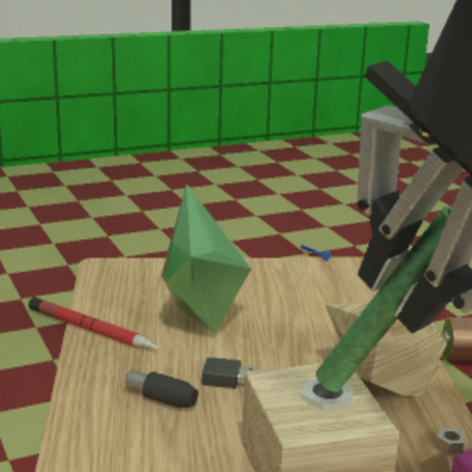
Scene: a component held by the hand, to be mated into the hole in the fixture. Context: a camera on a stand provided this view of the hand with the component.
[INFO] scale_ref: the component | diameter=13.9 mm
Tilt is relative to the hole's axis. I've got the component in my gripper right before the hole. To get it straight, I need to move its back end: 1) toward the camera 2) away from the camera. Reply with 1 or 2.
2
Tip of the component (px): (328, 379)
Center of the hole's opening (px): (327, 390)
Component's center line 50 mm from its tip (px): (388, 303)
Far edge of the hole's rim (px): (328, 382)
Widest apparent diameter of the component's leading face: 31 px
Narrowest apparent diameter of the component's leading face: 17 px
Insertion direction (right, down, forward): [-0.03, 0.91, 0.42]
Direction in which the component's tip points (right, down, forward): [-0.46, 0.71, 0.53]
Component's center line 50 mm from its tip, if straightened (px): (337, 280)
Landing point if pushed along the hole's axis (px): (327, 390)
